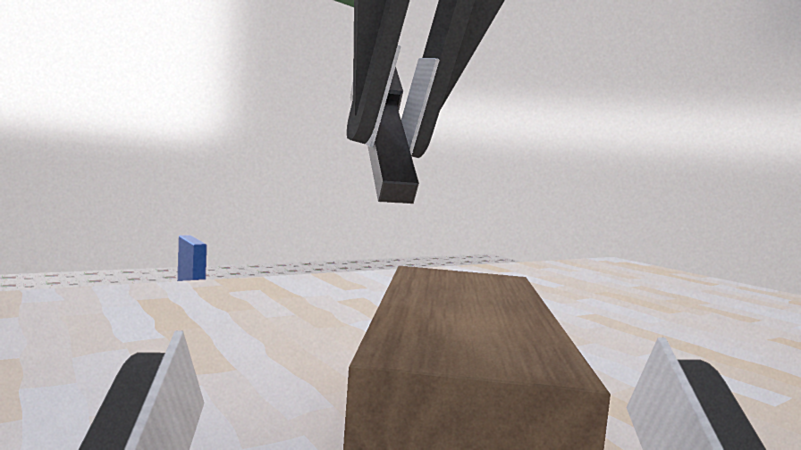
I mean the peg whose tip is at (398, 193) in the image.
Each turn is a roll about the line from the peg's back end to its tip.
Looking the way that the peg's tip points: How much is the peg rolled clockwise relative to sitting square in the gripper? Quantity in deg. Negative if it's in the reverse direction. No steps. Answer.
+12

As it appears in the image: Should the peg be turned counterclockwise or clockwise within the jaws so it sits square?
Clockwise

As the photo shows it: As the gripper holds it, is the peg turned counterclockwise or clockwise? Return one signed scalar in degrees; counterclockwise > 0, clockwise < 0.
+12
